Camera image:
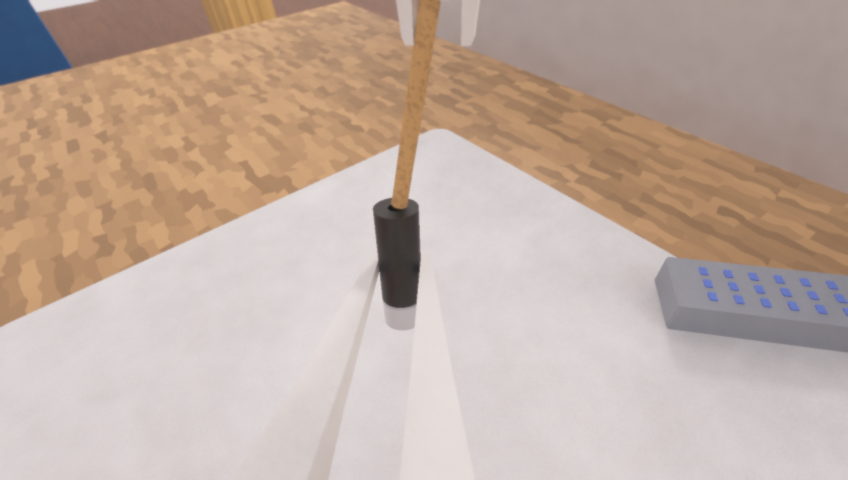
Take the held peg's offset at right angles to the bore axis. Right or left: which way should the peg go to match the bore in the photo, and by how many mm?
Left, 1.0 mm
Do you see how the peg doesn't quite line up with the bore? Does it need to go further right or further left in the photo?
It needs to go further left.
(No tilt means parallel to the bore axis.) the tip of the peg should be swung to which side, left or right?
right
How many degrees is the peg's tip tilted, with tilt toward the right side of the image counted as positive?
-11°
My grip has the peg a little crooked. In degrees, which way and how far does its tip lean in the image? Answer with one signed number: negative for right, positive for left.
11°
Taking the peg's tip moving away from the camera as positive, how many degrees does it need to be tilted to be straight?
-3°
